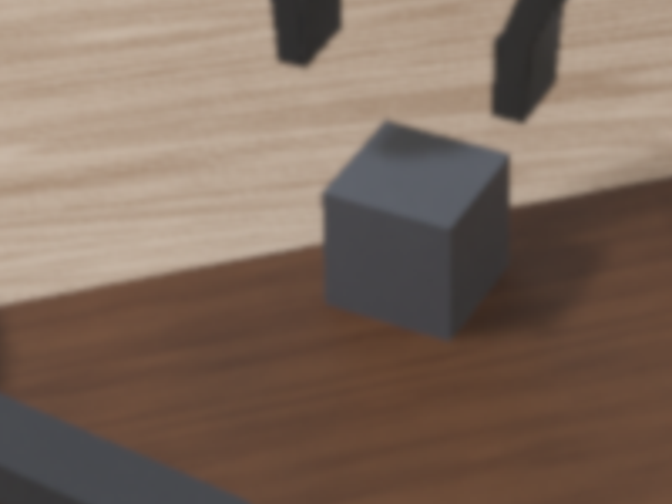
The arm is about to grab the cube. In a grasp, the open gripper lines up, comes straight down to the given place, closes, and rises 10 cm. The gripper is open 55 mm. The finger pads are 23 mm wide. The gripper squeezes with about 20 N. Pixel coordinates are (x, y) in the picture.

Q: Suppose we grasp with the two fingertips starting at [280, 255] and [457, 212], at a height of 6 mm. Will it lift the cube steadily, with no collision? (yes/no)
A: no
